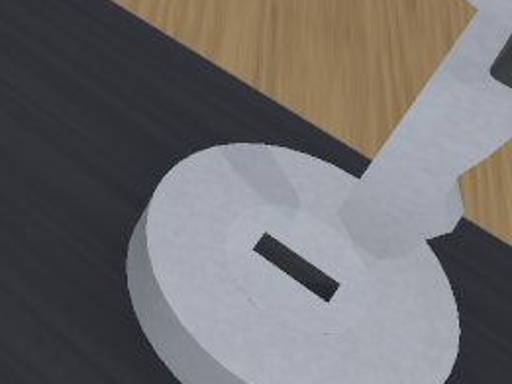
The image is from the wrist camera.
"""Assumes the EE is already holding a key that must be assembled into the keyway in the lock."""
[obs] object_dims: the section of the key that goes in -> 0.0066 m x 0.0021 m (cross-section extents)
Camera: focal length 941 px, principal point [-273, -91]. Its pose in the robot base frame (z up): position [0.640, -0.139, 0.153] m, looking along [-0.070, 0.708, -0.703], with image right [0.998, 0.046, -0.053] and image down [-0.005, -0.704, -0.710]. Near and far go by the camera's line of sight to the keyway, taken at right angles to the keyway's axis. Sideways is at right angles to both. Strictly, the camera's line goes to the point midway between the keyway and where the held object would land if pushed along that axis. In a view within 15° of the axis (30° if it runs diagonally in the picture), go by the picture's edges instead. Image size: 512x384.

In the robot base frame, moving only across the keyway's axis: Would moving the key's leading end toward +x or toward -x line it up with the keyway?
-x
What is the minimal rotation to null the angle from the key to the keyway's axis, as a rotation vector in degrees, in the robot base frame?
[-4, 8, 0]
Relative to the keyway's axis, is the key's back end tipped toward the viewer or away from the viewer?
toward
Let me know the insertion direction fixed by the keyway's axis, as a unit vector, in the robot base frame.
[0.00, 0.00, -1.00]
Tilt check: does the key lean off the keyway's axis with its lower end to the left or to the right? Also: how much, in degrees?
2° right
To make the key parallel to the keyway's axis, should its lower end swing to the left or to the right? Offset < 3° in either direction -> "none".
none
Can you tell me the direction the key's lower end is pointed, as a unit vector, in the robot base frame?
[0.14, 0.07, -0.99]
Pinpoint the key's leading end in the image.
[372, 243]
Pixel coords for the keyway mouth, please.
[295, 266]
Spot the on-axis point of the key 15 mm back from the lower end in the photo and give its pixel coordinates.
[435, 165]
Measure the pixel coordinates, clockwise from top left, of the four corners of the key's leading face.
[366, 227], [390, 242], [378, 260], [354, 244]
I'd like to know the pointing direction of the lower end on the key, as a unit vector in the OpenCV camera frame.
[0.19, 0.65, 0.74]
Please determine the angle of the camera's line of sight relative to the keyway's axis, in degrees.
35
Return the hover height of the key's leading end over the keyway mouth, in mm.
9.2
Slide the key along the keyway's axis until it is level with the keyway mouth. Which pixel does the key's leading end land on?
[330, 288]
